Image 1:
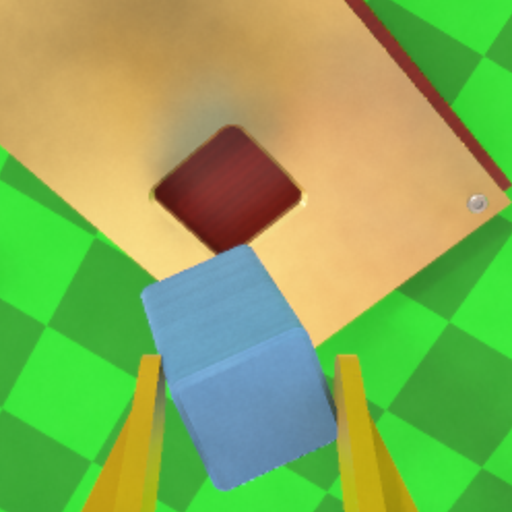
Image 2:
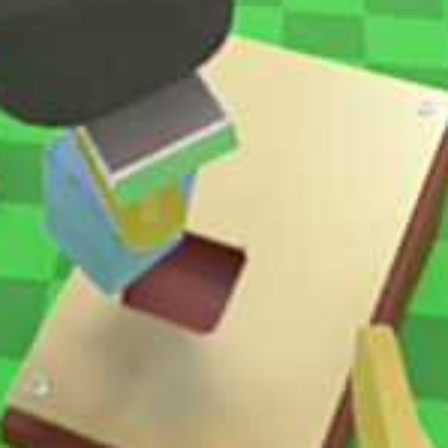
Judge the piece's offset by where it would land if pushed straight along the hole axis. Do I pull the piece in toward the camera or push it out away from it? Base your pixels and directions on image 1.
Pull it in toward the camera, 12.0 mm.

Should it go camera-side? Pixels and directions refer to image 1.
Yes.

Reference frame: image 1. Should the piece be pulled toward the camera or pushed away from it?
pulled

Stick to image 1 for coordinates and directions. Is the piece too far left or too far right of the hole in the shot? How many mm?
Left, 5.2 mm

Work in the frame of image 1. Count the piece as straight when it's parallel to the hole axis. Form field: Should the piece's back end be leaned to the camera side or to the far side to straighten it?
The back end should be leaned 7.5° to the far side.

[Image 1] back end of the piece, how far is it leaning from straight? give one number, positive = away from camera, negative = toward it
-7.5°

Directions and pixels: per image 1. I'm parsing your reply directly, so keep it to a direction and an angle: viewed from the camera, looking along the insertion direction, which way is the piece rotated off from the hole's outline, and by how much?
clockwise 22.9°

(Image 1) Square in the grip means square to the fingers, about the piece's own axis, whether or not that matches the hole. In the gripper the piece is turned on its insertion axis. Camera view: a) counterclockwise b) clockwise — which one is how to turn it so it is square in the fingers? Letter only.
b

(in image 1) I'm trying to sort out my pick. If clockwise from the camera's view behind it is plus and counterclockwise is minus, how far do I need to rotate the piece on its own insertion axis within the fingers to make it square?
19.8°

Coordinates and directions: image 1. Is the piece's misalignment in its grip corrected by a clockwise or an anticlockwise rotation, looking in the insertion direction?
Clockwise

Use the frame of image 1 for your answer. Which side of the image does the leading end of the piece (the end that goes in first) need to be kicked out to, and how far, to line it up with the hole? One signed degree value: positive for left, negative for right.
-10.1°
